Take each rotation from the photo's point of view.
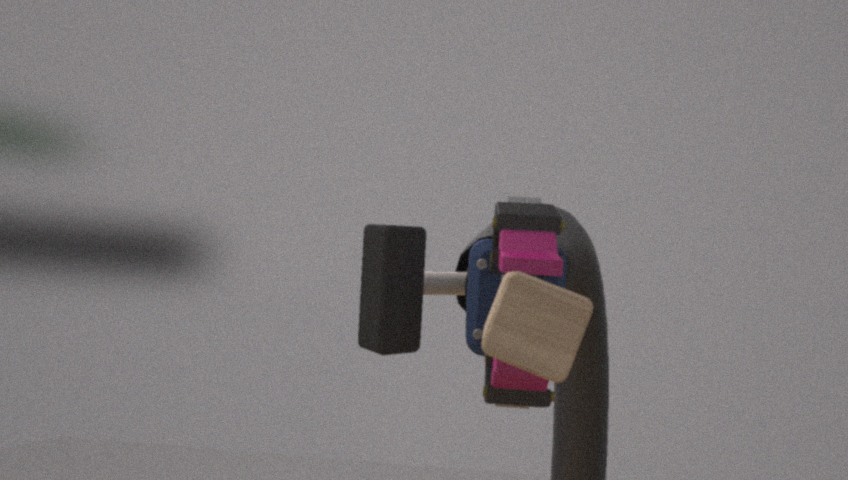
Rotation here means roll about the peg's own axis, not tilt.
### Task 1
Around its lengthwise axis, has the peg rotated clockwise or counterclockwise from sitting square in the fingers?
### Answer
Clockwise
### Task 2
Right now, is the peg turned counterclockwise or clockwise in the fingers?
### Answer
Clockwise
